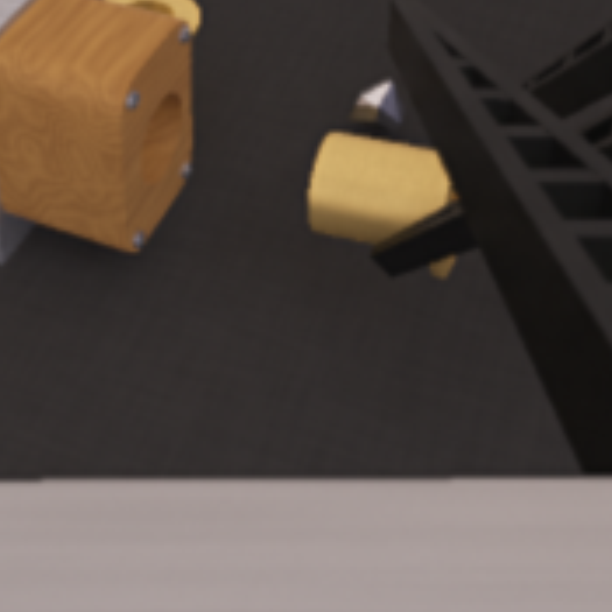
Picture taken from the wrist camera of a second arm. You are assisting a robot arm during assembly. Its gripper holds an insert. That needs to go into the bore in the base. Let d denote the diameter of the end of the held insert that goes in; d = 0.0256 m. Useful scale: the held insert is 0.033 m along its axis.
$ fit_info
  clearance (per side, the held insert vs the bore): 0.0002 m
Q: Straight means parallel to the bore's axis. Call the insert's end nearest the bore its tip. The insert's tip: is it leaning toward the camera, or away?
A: away

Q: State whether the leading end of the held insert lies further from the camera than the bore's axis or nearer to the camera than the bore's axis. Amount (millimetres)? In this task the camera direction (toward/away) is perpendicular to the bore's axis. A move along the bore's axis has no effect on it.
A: Hard to tell from this view: somewhere between 5.0 mm nearer and 7.0 mm further. A closer look or another angle would help.
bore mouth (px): x=162, y=139
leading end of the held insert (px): x=325, y=181
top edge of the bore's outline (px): x=175, y=92
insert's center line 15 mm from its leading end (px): x=382, y=193
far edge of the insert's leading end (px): x=338, y=185
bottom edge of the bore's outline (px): x=148, y=185
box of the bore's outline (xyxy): [140, 92, 182, 186]
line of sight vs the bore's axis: 70°
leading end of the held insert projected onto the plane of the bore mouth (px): x=162, y=135
